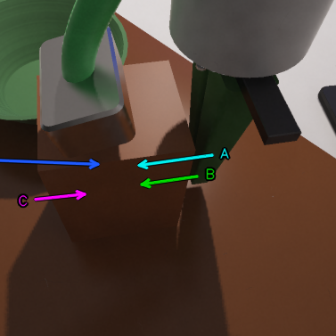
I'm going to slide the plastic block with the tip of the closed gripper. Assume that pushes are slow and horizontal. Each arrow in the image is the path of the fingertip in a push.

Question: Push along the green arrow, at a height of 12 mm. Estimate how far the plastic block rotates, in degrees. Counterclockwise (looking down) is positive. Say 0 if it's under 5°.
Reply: 0
